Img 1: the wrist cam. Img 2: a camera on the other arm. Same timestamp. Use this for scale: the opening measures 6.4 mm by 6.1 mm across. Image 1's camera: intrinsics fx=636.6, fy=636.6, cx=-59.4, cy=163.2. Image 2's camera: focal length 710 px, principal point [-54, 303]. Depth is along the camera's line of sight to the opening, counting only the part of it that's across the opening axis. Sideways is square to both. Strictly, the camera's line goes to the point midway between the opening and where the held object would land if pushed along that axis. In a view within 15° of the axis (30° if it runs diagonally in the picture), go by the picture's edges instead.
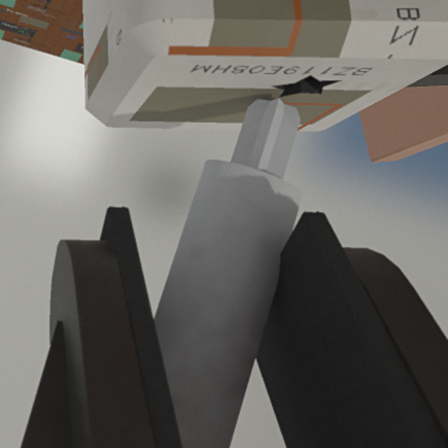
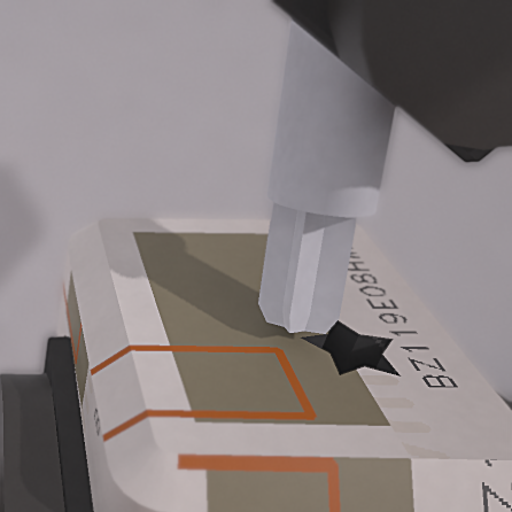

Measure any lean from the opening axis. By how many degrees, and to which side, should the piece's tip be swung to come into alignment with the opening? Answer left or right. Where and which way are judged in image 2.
11 degrees, left

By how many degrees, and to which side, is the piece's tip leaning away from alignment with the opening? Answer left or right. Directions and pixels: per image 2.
11 degrees, right

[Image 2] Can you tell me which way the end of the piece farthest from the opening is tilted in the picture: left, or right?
Left

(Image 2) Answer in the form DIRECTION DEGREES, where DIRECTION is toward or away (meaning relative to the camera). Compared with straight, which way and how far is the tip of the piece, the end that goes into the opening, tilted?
toward 17

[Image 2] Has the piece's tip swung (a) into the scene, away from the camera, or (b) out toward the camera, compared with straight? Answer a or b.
b

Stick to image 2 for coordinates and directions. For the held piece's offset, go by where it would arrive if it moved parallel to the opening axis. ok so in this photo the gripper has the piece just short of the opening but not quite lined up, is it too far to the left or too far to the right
too far to the left
